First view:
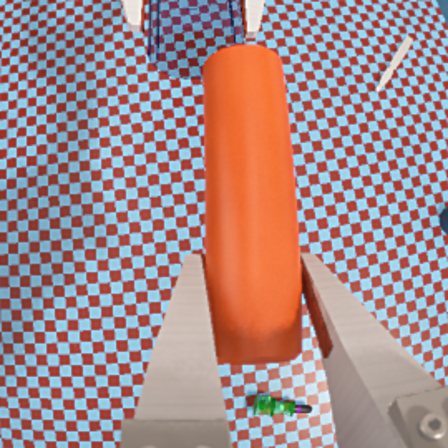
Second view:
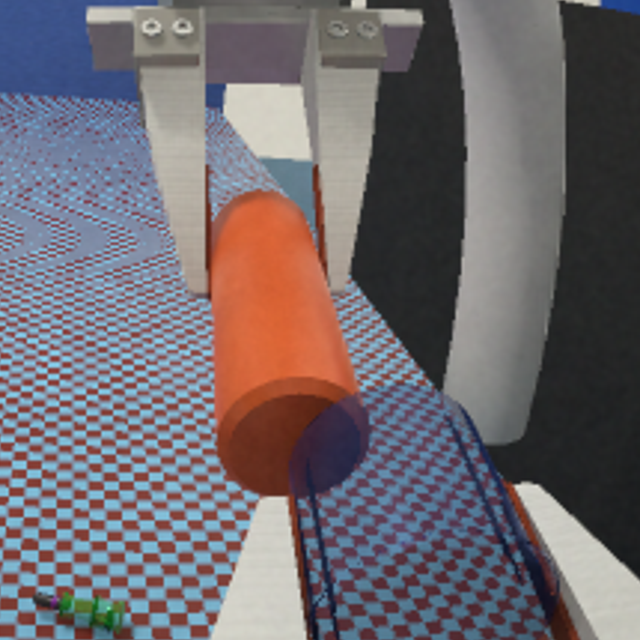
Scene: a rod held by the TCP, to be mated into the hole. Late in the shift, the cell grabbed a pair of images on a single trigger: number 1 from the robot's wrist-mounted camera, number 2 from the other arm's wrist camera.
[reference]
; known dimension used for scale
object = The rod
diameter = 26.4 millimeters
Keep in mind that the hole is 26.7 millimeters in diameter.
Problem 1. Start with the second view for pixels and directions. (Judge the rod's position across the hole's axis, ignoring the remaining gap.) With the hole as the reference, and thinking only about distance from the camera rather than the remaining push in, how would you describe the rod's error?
Closer to the camera than the target
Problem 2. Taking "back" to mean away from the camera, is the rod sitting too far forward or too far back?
too far forward
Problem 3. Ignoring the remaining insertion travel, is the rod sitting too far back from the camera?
No.
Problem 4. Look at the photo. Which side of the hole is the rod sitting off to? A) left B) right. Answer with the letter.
A
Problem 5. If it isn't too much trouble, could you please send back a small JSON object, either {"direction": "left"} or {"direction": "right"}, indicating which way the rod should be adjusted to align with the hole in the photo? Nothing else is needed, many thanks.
{"direction": "right"}
